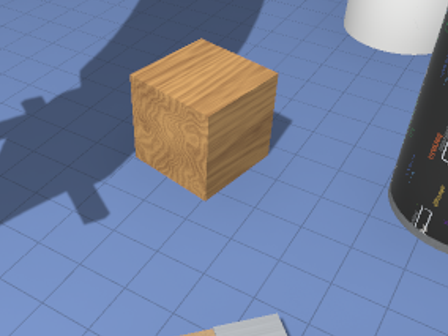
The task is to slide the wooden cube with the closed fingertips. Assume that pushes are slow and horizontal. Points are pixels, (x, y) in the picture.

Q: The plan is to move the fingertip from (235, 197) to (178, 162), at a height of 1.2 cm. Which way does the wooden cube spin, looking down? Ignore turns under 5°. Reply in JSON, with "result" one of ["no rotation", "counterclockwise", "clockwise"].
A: {"result": "clockwise"}
